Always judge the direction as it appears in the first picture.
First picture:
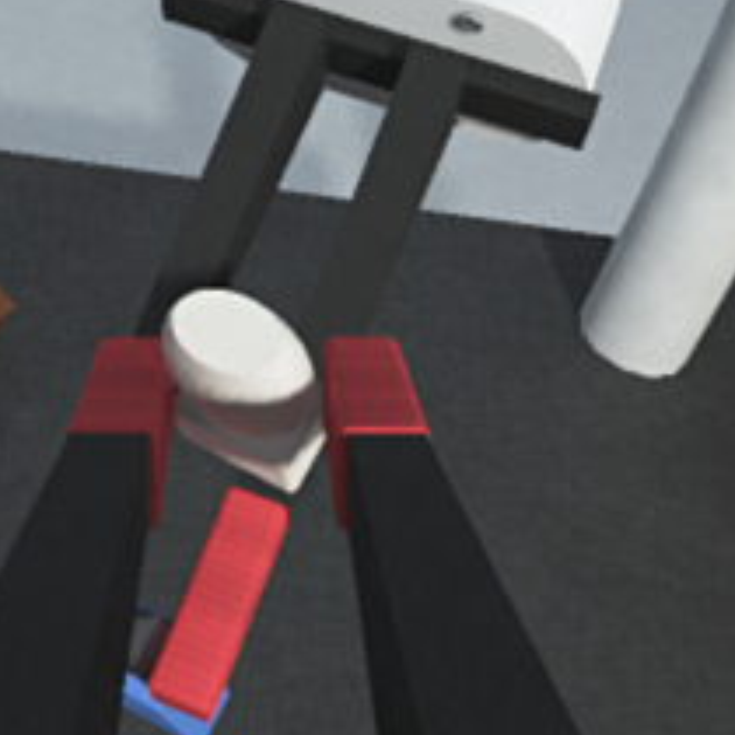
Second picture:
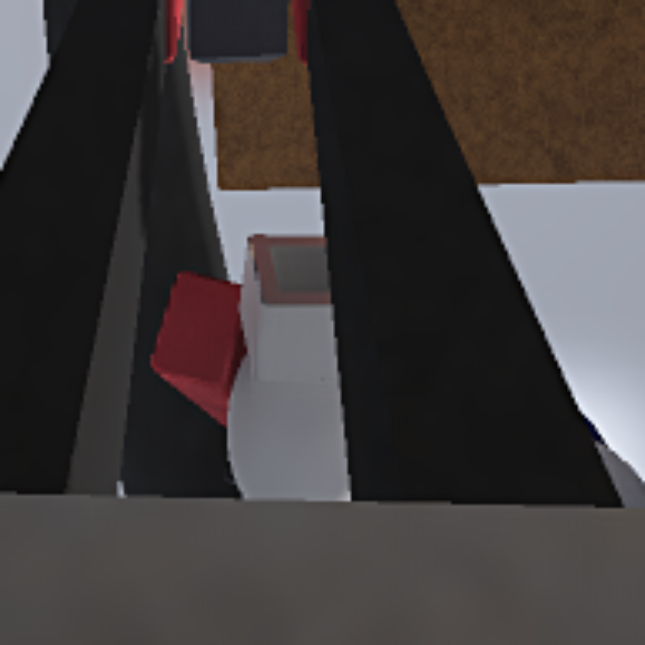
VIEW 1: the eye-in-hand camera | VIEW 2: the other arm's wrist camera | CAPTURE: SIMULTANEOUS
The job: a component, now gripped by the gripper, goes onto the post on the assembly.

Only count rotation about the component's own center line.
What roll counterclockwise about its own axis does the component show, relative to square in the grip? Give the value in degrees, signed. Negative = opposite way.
-30
